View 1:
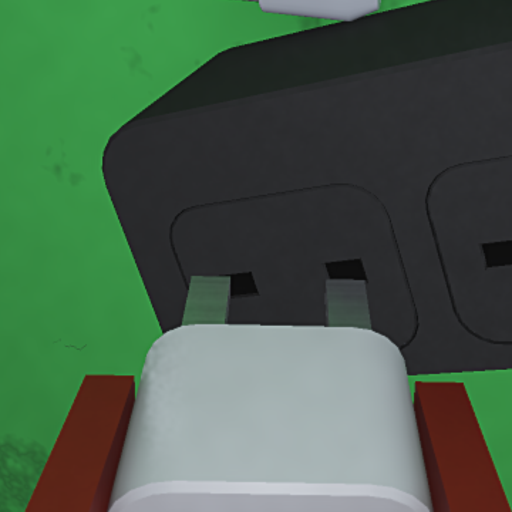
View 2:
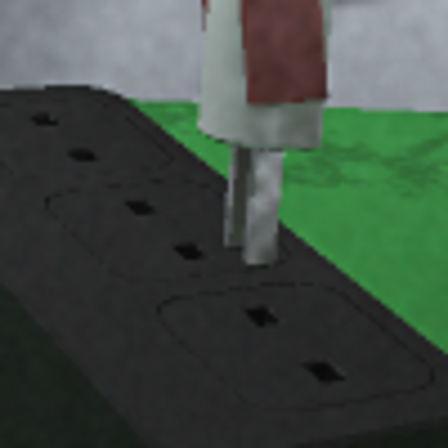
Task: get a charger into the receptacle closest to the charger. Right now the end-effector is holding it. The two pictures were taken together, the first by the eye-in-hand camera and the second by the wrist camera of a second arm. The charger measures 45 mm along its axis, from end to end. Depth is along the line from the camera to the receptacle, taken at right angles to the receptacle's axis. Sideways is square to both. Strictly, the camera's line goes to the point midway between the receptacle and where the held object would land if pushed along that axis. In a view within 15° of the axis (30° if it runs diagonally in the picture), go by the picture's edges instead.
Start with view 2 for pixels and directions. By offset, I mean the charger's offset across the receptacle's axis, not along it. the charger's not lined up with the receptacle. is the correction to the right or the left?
to the right

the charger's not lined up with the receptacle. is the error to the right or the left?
to the left

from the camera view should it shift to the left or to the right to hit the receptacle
to the right

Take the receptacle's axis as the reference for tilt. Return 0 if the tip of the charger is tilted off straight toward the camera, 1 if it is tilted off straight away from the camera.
0

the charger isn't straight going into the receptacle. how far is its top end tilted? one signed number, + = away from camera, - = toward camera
+16°

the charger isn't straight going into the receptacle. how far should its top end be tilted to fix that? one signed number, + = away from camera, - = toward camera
-16°
